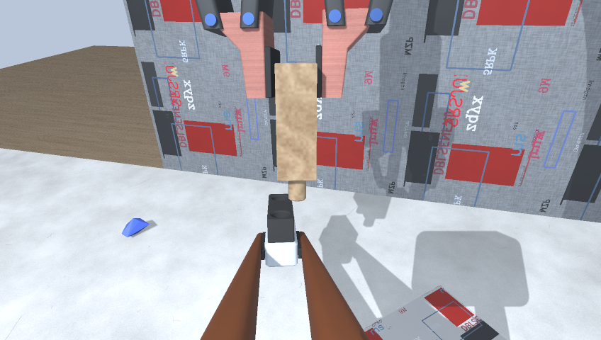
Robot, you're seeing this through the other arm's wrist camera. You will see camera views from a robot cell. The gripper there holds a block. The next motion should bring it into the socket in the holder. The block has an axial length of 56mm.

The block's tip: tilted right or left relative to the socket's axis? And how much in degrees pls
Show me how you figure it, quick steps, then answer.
Tip at (297, 190)
50 mm back along its center line: (296, 78)
If it were straight, that would be at (296, 78)
The difference has a component of 0.2 px right
At about 2.33 px/mm, that's 0.2 / 2.33 = 0.1 mm
Its back end leans asin(0.1 / 50) = 0° that way
Answer: 0°

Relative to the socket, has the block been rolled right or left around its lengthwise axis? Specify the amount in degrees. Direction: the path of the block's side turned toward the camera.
left, 4°

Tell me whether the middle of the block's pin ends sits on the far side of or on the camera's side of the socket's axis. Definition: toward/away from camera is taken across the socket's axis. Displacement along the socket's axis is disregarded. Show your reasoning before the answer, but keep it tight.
Tip at (297, 190), socket at (280, 205)
Gap along the axis ≈ 12.1 mm
Pushed straight in, it lands at (297, 214)
Its miss has a component of 9.6 px towards the camera
Scale that way ≈ 0.72 px/mm
Offset = 9.6 / 0.72 = 13.3 mm
Answer: camera's side

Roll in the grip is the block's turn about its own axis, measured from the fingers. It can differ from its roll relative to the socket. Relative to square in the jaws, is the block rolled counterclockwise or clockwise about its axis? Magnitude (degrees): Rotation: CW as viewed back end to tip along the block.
counterclockwise, 7°
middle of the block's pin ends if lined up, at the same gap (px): (279, 182)
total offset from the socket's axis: 15.9 mm
